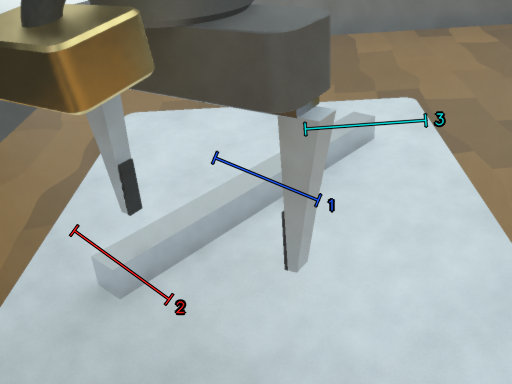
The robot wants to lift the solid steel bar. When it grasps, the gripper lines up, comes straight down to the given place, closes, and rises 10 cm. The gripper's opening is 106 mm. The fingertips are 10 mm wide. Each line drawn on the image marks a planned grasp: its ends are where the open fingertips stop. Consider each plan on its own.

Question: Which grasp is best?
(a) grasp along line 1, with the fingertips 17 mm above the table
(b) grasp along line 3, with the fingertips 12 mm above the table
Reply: (a)
